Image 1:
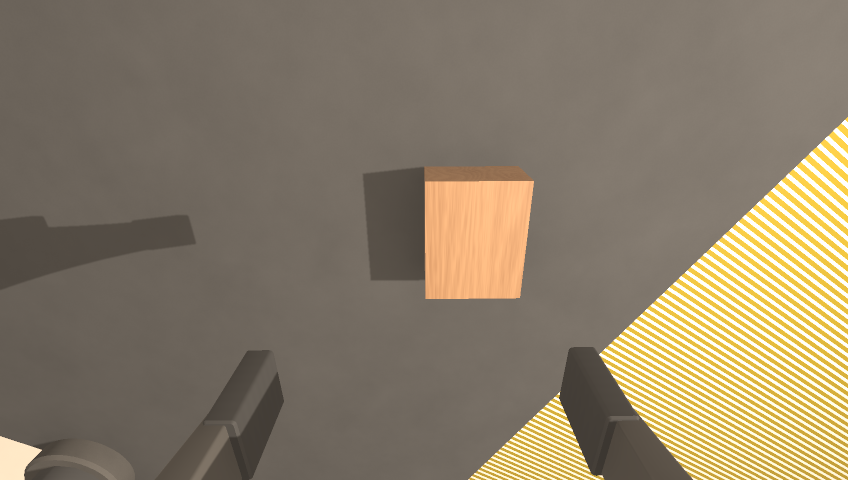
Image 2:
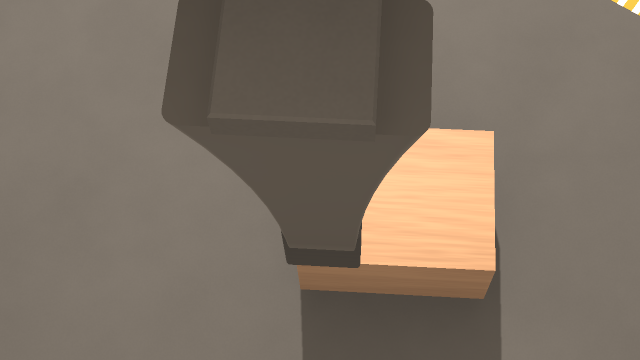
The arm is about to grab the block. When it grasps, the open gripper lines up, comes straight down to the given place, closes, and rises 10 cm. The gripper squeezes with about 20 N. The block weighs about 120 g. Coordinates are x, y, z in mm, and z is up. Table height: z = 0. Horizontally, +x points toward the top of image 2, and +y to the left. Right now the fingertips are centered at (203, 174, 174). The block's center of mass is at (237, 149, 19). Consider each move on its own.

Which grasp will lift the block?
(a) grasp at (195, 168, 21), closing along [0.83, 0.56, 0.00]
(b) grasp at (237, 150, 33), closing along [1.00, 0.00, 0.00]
(b)
